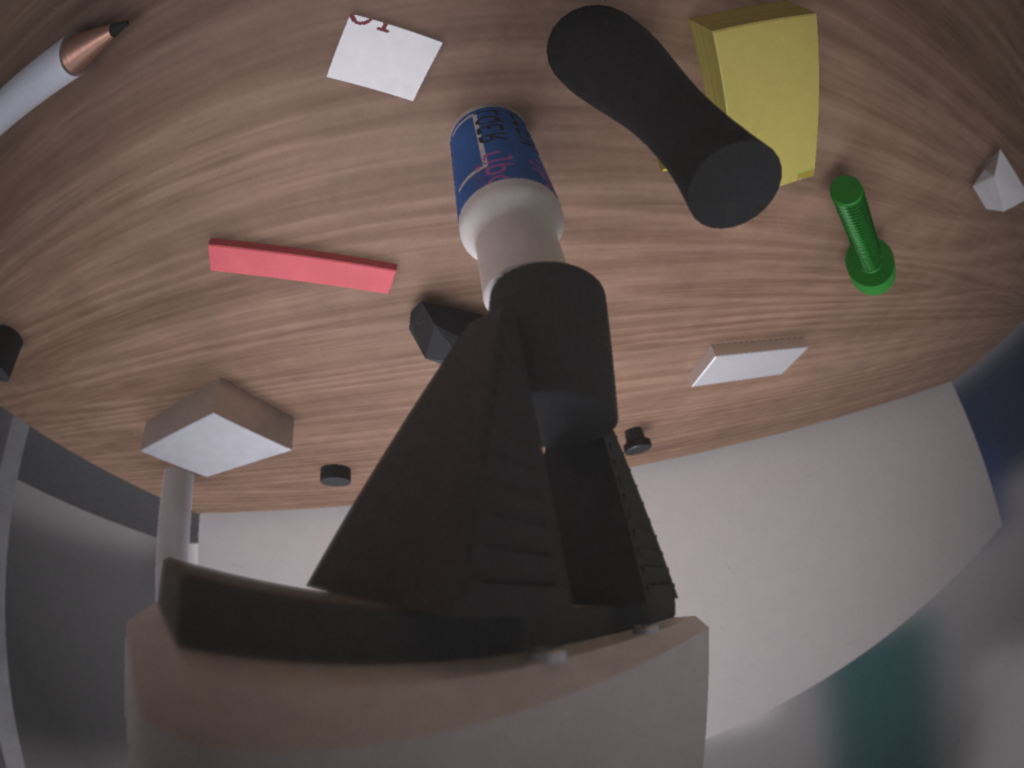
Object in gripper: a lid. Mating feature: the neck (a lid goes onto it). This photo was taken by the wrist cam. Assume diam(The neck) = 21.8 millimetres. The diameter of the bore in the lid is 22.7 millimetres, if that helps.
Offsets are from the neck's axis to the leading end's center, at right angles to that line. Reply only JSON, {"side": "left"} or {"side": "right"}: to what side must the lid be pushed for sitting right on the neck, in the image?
{"side": "left"}

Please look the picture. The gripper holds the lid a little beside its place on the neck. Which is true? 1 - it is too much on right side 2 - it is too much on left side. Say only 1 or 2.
1

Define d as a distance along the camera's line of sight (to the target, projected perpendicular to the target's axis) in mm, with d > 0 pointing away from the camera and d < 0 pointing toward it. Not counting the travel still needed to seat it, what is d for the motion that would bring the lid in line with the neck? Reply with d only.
2

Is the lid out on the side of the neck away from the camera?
No

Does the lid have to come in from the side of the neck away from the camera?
No

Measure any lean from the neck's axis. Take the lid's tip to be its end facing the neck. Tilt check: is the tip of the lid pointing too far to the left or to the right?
right

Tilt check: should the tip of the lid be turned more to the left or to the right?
left

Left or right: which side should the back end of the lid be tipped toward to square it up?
Right
